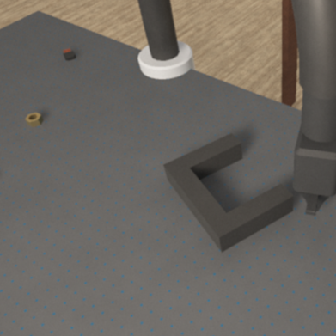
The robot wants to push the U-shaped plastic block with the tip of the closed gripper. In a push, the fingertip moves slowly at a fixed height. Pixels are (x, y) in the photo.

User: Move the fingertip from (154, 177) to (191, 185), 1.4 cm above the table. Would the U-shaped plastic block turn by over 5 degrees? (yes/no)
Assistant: yes
